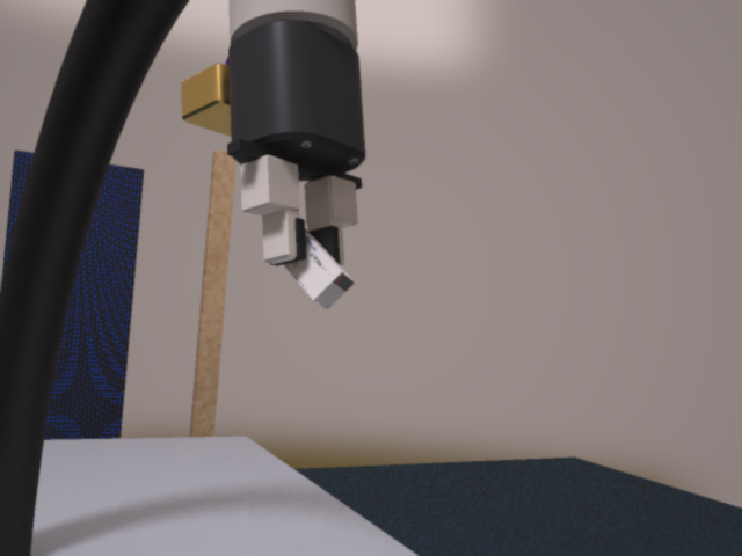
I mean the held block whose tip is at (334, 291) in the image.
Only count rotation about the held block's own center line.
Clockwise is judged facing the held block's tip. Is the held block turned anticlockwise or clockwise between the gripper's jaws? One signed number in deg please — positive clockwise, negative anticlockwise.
19.8
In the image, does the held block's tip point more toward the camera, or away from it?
Toward
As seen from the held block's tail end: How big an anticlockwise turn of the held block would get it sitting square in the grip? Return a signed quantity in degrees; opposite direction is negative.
-19.8
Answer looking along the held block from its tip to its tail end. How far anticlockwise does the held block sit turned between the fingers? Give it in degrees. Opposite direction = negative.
-19.8
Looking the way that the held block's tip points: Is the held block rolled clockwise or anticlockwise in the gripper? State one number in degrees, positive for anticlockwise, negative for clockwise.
19.8
